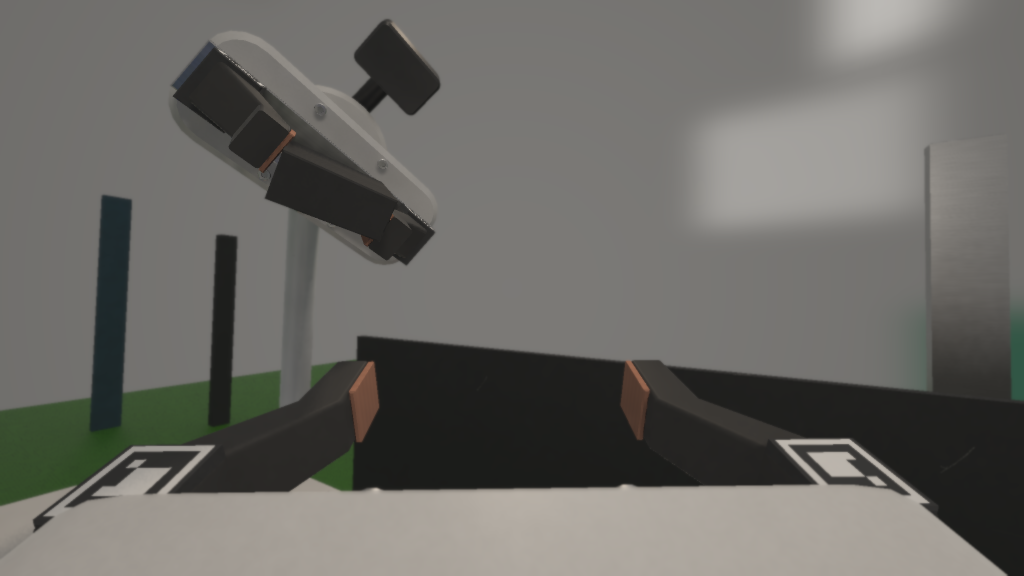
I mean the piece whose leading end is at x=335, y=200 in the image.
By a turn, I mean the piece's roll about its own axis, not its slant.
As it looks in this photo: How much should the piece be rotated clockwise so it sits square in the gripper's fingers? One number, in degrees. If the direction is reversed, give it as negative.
16
